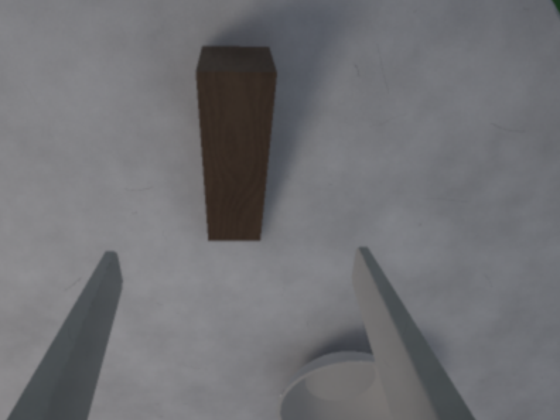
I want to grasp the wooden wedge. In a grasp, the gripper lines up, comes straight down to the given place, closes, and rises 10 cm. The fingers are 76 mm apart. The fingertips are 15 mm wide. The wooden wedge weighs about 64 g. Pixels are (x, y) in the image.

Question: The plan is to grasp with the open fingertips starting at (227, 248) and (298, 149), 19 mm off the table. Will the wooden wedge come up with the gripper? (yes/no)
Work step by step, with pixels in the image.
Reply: Way in: clear.
The fingers overlap it by 5 mm from their tips.
They meet a corner or a slope.
That's too steep for friction to hold.
Answer: no
